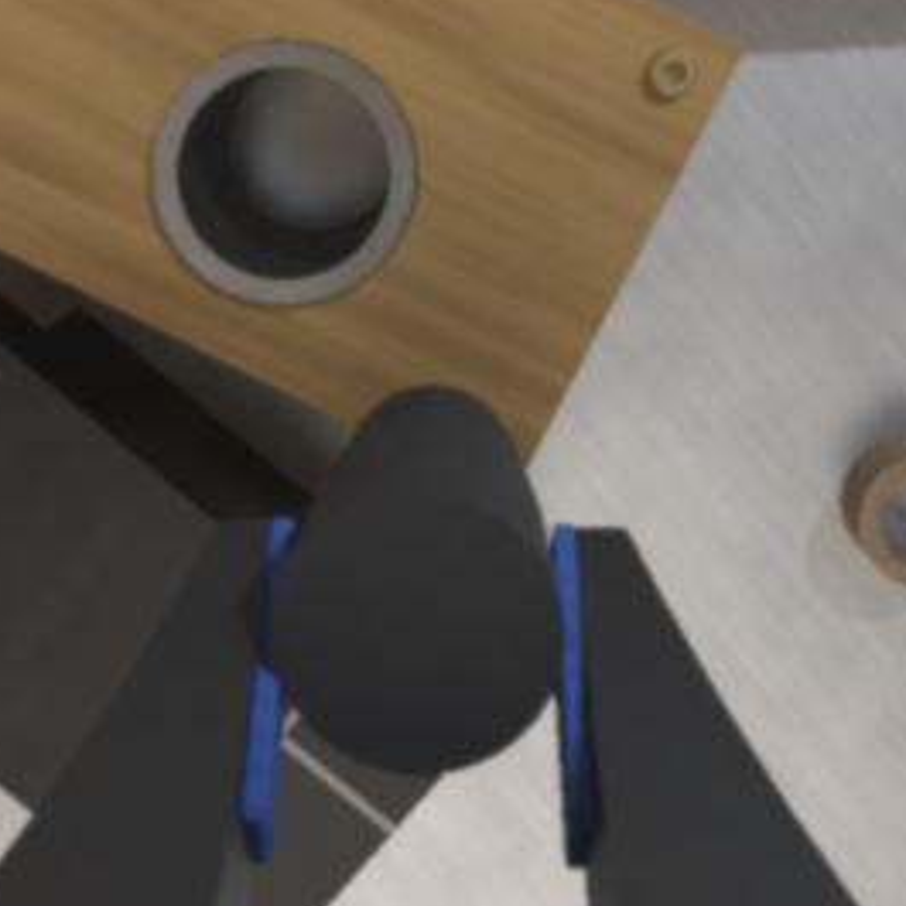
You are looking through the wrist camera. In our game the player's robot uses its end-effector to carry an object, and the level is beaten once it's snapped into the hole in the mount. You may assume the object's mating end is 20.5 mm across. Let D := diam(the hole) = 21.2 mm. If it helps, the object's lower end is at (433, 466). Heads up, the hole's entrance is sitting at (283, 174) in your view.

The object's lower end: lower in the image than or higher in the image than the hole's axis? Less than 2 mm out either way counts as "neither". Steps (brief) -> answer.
Tip at (433, 466), hole at (283, 174)
Gap along the axis ≈ 1.6 mm
Pushed straight in, it lands at (433, 462)
Its miss has a component of 287.8 px toward the bottom of the picture
Scale that way ≈ 9.98 px/mm
Offset = 287.8 / 9.98 = 28.8 mm
Answer: lower

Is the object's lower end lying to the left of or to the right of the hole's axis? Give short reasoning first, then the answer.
Tip at (433, 466), hole at (283, 174)
Gap along the axis ≈ 1.6 mm
Pushed straight in, it lands at (433, 462)
Its miss has a component of 149.2 px right
Scale that way ≈ 10.1 px/mm
Offset = 149.2 / 10.1 = 14.8 mm
Answer: right

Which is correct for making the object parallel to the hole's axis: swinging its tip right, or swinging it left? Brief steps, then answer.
Tip at (433, 466)
30 mm back along its center line: (421, 594)
If it were straight, that would be at (433, 580)
The difference has a component of 12.4 px left
At about 12.79 px/mm, that's 12.4 / 12.79 = 1.0 mm
Its rear end leans asin(1.0 / 30) = 2° that way, so its tip points right
Answer: left

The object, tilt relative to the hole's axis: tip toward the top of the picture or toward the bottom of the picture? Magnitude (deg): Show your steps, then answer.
Tip at (433, 466)
30 mm back along its center line: (421, 594)
If it were straight, that would be at (433, 580)
The difference has a component of 14.5 px toward the bottom of the picture
At about 12.47 px/mm, that's 14.5 / 12.47 = 1.2 mm
Its rear end leans asin(1.2 / 30) = 2° that way, so its tip points toward the top of the picture
Answer: up, 2 degrees
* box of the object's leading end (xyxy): [349, 385, 517, 547]
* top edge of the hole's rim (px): (282, 66)
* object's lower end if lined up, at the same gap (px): (281, 175)
